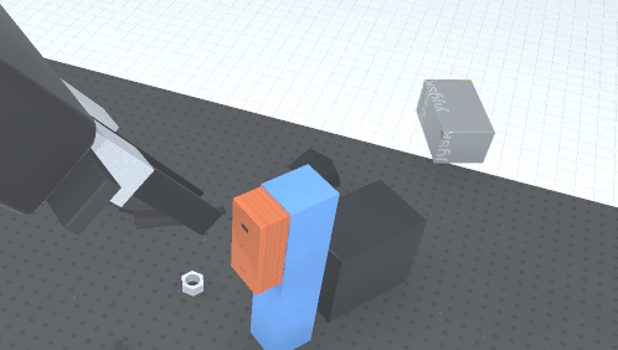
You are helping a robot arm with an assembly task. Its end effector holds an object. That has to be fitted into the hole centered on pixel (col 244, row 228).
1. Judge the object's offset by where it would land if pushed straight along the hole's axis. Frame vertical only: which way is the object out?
Toward the top
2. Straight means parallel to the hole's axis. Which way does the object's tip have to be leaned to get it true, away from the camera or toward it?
Away
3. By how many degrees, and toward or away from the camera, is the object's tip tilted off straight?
12 degrees, toward the camera.
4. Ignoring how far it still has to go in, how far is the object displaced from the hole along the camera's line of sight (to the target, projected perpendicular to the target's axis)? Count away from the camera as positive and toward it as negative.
+3.4 mm
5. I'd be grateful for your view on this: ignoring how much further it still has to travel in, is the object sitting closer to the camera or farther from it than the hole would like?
farther
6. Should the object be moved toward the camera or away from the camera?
toward the camera
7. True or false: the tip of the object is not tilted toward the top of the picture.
True
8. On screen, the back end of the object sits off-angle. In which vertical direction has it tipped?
Up
